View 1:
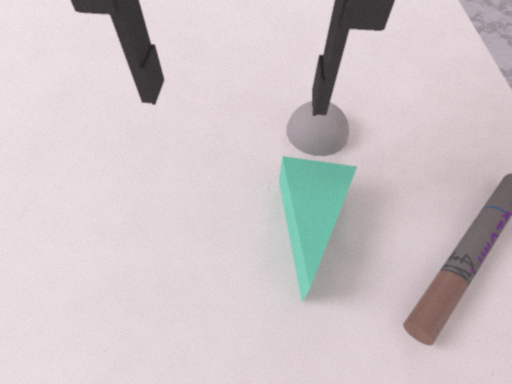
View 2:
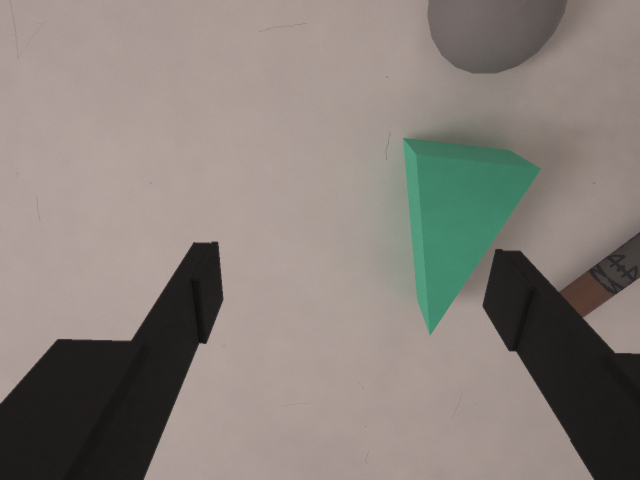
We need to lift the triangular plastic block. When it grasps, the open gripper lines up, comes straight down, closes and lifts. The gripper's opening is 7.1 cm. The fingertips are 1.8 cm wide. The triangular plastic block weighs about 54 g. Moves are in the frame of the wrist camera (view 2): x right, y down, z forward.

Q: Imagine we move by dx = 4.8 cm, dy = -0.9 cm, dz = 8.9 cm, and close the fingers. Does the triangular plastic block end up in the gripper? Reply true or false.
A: true

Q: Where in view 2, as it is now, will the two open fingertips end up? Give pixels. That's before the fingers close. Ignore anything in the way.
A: (366, 238) and (514, 241)
